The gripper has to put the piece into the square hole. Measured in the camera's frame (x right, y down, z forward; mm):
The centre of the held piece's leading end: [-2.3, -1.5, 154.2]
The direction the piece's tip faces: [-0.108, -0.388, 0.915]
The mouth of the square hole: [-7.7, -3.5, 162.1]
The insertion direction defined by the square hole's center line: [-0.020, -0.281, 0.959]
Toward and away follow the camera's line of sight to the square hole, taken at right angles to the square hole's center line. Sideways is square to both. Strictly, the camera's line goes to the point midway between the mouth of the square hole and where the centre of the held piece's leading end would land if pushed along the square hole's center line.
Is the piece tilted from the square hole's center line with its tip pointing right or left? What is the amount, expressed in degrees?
5° left

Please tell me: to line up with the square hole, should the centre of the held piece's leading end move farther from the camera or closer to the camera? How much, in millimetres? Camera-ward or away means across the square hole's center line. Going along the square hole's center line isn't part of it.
0.5 mm farther

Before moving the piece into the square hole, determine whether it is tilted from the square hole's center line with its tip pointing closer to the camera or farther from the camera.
Closer

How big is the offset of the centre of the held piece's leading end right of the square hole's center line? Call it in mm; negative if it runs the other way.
5.2
